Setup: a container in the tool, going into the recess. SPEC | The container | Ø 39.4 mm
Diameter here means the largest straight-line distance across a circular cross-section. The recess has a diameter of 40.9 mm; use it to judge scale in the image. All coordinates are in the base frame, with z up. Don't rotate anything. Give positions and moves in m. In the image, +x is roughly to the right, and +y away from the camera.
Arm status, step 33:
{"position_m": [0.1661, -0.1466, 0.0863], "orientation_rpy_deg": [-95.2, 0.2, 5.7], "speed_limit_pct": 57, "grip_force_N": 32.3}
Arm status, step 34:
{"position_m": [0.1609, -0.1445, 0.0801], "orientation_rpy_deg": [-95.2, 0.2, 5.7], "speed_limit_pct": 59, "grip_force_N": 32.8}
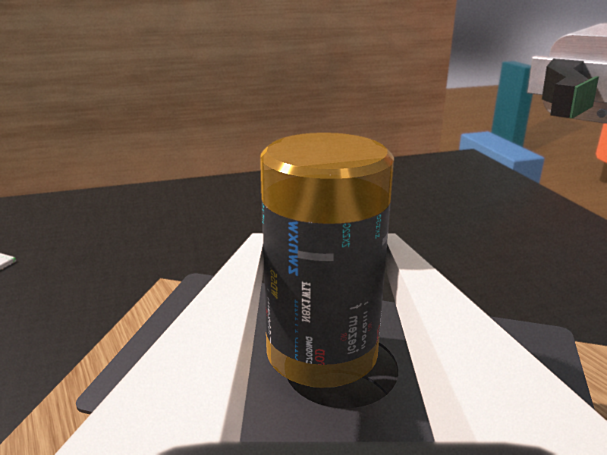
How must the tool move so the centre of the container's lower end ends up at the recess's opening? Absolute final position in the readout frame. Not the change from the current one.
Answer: [0.1679, -0.1443, 0.0745]
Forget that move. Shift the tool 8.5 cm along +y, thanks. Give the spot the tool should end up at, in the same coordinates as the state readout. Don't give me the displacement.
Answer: [0.1609, -0.0595, 0.0801]
